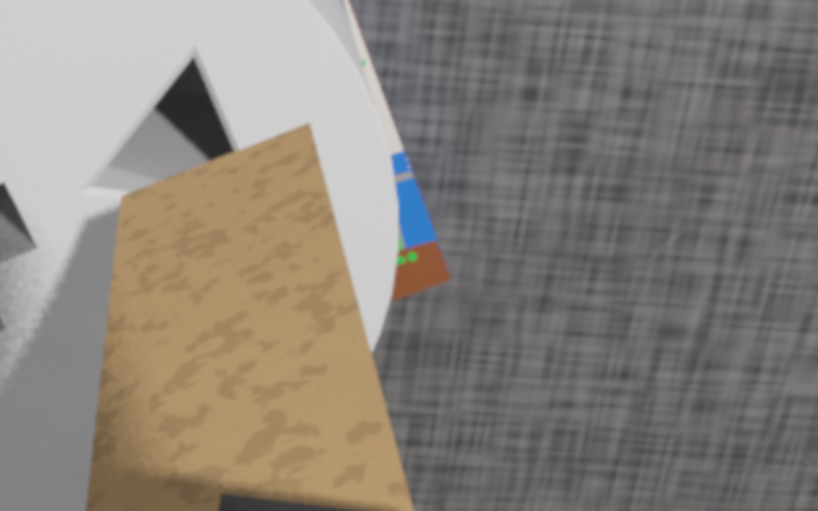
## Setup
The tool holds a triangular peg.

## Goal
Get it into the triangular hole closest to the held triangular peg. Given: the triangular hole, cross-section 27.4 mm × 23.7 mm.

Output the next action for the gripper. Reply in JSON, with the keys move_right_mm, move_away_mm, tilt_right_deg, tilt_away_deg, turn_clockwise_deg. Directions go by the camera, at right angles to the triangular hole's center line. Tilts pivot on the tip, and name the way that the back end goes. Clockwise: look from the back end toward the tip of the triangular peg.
{"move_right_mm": -8.3, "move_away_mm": 4.9, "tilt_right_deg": -2, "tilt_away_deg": 1, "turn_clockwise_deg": -30}
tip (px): (236, 210)
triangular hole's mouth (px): (180, 154)
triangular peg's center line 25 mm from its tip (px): (243, 288)
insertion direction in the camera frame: [0.00, -0.44, 0.90]
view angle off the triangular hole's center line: 20°
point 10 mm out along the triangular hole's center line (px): (178, 176)
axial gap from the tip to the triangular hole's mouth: 3.44 cm
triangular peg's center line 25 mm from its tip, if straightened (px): (237, 290)
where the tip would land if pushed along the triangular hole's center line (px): (234, 126)
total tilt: 2°
